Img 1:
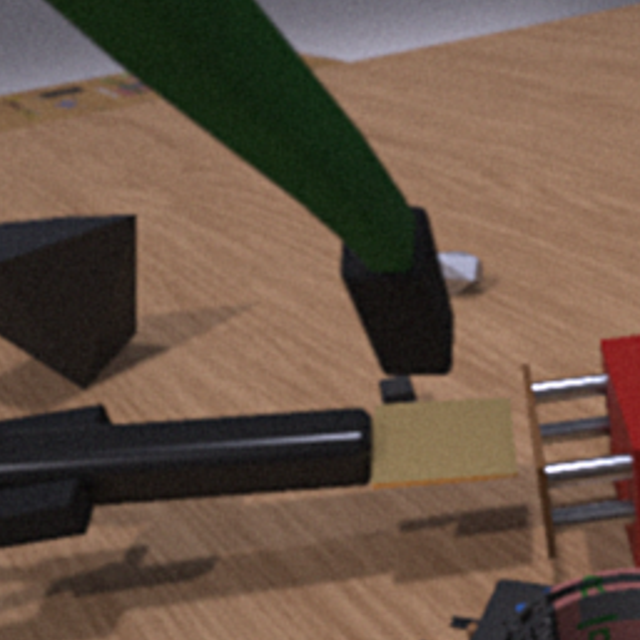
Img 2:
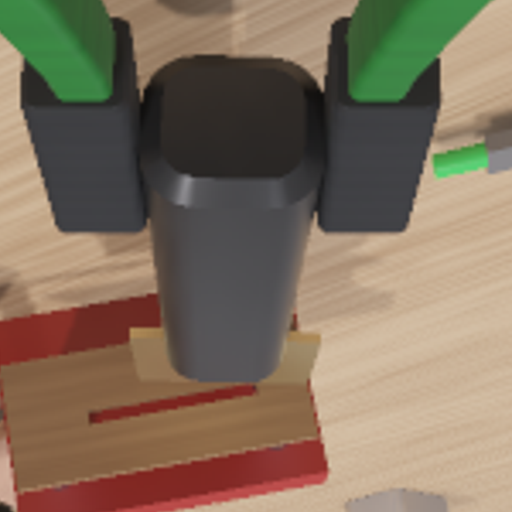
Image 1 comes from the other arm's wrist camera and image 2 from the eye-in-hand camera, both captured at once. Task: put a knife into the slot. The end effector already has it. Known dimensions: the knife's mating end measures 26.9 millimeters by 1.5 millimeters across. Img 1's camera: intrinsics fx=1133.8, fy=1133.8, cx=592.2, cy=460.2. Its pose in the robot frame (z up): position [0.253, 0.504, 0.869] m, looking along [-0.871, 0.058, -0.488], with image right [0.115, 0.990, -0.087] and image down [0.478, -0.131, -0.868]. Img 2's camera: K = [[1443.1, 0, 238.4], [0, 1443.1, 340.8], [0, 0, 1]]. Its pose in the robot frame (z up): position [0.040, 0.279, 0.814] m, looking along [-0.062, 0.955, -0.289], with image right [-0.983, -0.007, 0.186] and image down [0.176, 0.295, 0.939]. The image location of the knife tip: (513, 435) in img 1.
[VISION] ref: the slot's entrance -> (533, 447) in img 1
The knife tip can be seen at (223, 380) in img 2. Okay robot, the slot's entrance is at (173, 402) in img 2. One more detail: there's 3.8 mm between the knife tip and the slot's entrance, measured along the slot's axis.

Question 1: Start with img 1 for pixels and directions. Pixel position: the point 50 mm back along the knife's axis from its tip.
(284, 452)

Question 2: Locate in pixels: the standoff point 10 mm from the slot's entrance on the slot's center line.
(486, 453)

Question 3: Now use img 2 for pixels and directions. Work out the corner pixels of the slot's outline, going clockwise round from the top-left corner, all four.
(87, 410), (255, 379), (258, 393), (89, 424)

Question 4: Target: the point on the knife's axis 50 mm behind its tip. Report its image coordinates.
(226, 299)

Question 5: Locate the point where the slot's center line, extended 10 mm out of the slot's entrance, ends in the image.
(170, 385)

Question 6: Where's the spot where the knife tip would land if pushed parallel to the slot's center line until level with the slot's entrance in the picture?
(223, 386)

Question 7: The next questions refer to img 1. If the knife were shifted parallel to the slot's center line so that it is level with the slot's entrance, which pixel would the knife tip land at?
(530, 433)

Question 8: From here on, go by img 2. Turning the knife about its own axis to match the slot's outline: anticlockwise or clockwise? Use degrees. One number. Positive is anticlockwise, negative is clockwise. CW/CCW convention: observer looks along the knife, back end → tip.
12

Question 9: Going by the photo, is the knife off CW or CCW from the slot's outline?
It's off 12° CW.

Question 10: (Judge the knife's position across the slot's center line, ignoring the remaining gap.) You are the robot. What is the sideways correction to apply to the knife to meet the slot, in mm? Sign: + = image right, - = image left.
-8.4 mm

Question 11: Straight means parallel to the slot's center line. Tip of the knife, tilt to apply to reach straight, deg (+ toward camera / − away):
4°

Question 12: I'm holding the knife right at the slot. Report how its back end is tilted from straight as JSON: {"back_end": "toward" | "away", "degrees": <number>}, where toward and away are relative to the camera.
{"back_end": "toward", "degrees": 4}

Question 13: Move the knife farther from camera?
No

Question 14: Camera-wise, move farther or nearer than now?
Nearer

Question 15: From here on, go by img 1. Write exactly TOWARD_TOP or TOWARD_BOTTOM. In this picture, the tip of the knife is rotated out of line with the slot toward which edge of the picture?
TOWARD_BOTTOM
